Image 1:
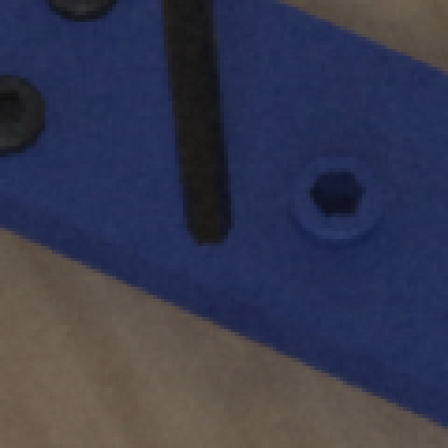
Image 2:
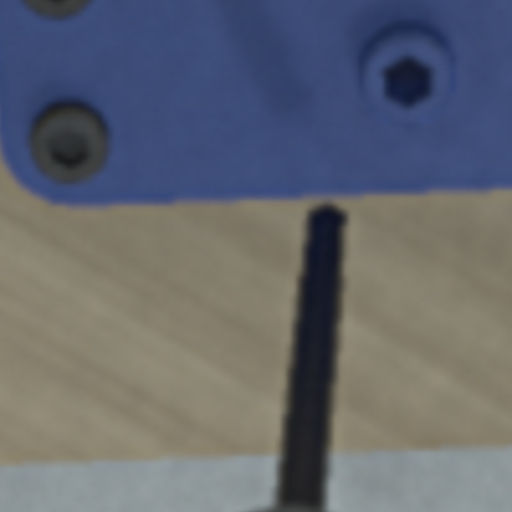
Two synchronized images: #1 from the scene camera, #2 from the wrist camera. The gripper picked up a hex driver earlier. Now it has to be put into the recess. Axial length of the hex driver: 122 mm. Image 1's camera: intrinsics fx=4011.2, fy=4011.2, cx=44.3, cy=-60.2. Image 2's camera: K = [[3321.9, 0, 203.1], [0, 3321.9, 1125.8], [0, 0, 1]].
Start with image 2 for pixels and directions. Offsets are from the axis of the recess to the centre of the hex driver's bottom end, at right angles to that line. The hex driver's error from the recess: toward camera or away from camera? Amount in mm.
Away from camera, 8.3 mm.

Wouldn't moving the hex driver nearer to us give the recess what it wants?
Yes

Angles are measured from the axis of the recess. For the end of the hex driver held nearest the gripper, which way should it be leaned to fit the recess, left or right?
right

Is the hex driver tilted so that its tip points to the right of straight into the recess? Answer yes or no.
yes

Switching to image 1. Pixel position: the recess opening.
(337, 192)

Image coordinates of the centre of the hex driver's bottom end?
(209, 227)

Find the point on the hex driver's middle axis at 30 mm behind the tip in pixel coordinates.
(187, 15)

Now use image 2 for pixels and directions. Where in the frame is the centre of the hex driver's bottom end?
(326, 221)

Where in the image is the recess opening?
(407, 82)

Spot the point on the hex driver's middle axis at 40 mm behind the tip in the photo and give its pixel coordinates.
(301, 493)

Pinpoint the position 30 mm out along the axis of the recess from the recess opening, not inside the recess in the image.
(422, 266)

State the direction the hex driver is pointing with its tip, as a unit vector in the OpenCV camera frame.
[0.07, -0.65, 0.76]

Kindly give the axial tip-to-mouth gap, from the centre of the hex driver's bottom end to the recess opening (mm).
4.3 mm

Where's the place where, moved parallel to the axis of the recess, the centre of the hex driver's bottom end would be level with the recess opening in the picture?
(326, 196)

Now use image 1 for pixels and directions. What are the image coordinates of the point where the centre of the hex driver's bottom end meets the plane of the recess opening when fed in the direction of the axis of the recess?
(209, 253)
